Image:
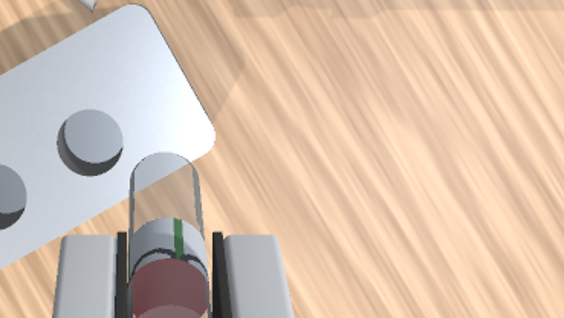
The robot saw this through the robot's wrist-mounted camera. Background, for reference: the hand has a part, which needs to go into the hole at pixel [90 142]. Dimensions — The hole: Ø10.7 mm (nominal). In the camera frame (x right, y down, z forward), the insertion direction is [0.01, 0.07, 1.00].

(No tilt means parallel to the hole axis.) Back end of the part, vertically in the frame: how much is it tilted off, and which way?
20.1°, down
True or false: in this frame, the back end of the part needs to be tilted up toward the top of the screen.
True
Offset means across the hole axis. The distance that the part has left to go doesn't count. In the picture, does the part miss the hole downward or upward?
It misses downward in the picture.
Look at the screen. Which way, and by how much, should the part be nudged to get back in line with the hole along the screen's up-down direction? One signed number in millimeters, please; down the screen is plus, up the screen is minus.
-2 mm
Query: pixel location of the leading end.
[164, 180]
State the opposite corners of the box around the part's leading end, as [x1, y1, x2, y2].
[133, 152, 195, 207]
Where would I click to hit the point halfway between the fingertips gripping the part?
[169, 316]
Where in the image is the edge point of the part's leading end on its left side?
[133, 180]
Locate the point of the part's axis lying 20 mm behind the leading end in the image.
[167, 259]
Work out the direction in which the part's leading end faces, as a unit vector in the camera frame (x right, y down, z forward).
[0.00, -0.28, 0.96]
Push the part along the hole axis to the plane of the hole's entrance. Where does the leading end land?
[163, 154]
